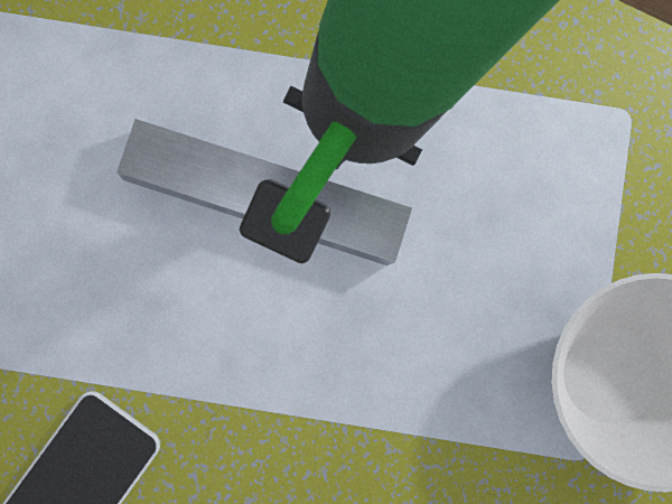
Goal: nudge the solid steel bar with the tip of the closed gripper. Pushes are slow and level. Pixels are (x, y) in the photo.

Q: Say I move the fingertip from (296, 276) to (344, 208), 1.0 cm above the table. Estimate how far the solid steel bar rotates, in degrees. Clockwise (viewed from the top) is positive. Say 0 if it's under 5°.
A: -16
